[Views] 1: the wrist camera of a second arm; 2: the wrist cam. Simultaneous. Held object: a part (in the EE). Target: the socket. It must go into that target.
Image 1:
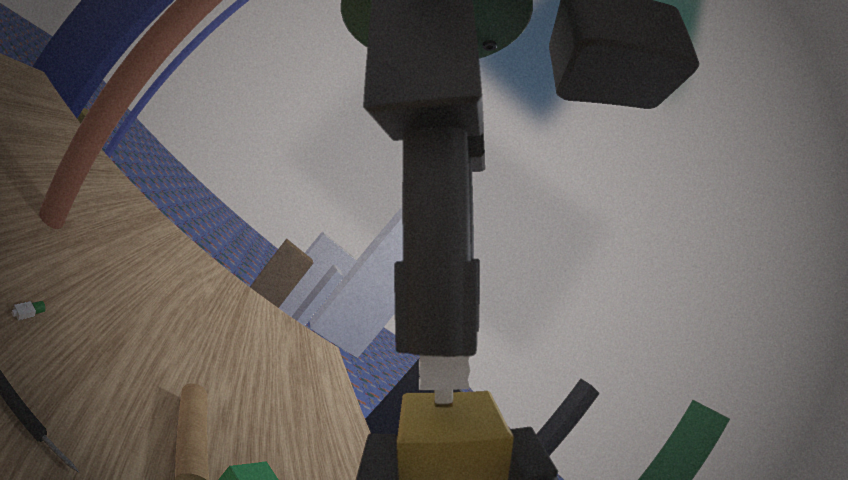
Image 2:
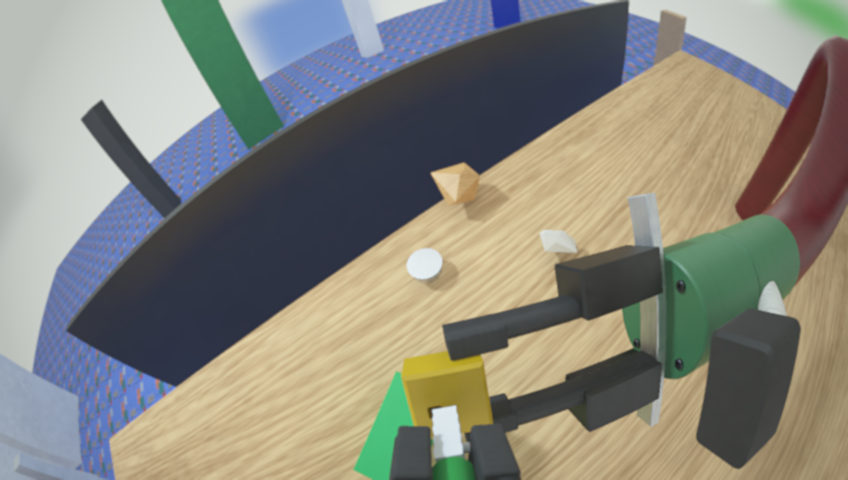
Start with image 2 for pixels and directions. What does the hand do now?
Shift the part 3.4 mm to the left. Then slide it straight in.
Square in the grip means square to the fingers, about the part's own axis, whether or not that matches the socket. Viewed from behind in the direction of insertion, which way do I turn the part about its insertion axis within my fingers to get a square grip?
Clockwise
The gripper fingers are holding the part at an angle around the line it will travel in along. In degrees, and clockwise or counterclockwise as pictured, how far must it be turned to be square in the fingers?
12 degrees, clockwise
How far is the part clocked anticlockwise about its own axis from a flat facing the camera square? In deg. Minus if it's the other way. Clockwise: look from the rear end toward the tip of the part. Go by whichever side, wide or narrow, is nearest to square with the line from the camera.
+5
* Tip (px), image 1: (443, 399)
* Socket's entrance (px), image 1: (443, 403)
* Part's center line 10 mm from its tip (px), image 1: (443, 365)
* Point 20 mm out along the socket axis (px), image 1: (443, 334)
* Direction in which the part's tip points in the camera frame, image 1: [0.01, 1.00, -0.05]
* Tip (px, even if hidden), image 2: (446, 416)
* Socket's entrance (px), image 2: (435, 412)
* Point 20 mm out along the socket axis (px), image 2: (437, 450)
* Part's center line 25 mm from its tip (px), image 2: (451, 467)
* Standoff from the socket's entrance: 2.8 mm
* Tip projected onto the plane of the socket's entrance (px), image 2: (446, 411)
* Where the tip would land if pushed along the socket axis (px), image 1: (443, 408)
